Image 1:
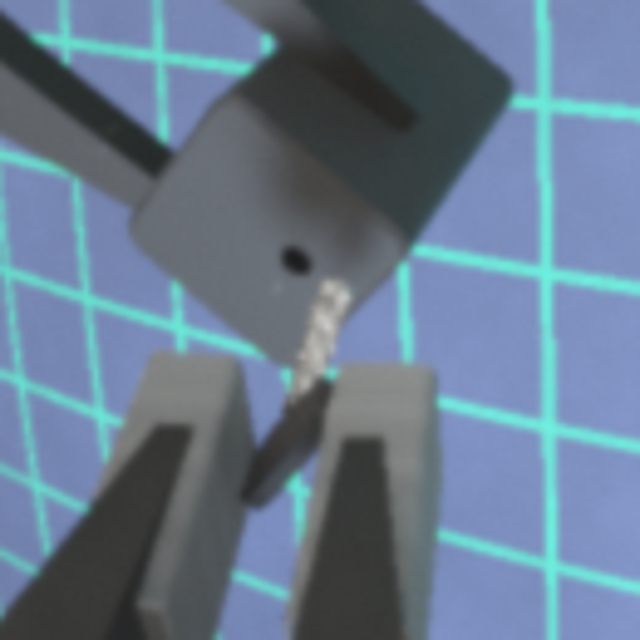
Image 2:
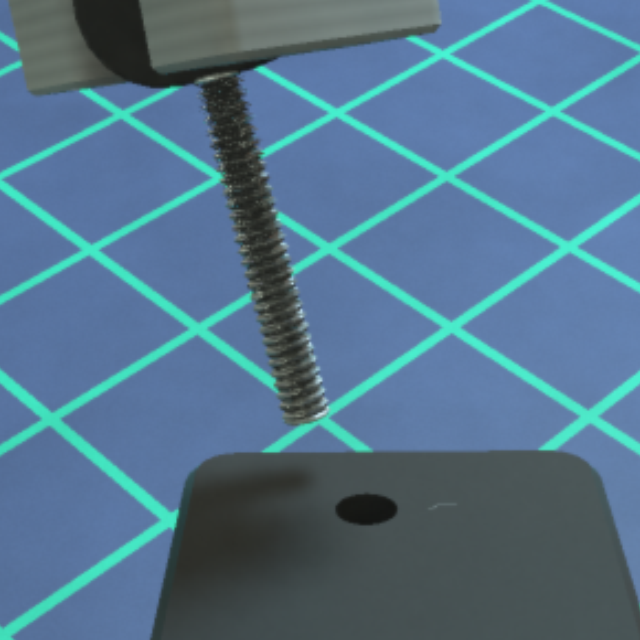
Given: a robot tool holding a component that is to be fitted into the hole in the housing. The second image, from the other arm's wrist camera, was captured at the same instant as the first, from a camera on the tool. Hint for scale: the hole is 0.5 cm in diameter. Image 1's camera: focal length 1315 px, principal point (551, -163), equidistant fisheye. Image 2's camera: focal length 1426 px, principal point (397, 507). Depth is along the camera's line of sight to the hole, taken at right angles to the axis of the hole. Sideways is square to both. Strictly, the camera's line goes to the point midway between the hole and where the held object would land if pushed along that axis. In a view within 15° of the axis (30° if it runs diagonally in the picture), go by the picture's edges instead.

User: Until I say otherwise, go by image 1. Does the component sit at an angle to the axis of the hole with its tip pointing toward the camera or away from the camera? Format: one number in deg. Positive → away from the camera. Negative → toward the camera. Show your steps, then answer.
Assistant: Tip at (334, 291)
30 mm back along its center line: (294, 426)
If it were straight, that would be at (229, 433)
The difference has a component of 36.9 px toward the camera
At about 5.75 px/mm, that's 36.9 / 5.75 = 6.4 mm
Its tail end leans asin(6.4 / 30) = 12° that way, so its tip points away from the camera
Answer: +12
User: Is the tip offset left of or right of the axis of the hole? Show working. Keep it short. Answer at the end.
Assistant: Tip at (334, 291), hole at (296, 261)
Gap along the axis ≈ 5.0 mm
Pushed straight in, it lands at (349, 271)
Its miss has a component of 48.4 px right
Scale that way ≈ 7.56 px/mm
Offset = 48.4 / 7.56 = 6.4 mm
Answer: Right
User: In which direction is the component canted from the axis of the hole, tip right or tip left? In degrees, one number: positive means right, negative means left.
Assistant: -10
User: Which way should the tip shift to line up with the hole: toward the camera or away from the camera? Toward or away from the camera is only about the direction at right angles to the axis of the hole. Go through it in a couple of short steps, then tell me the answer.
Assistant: Image 1: tip at (334, 291), hole at (296, 261)
Image 2: tip at (307, 417), hole at (366, 509)
Let g be the gap along the axis, d the offset away from image 1's camera, and s the offset to the right in image 1
s ≈ 6.4 mm
In image 1 it looks 0.0 mm out along the axis: 0.67 g + 0.74 d - 0.02 s = 0.0
In image 2 it looks -4.7 mm across the axis (right is positive): 1.0 d - 0.05 s = -4.7
Solving: g = 5.0 mm, d = -4.4 mm
Answer: Away
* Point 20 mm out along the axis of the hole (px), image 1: (228, 344)
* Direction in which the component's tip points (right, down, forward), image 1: [0.00, -0.18, 0.98]
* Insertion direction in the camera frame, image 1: [0.26, -0.25, 0.93]
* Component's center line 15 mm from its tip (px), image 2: (259, 235)
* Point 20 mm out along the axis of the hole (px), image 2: (364, 267)
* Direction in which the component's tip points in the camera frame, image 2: [0.22, 0.91, 0.35]
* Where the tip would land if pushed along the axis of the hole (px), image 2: (308, 472)
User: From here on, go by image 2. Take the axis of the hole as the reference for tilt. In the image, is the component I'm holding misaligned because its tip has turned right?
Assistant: Yes
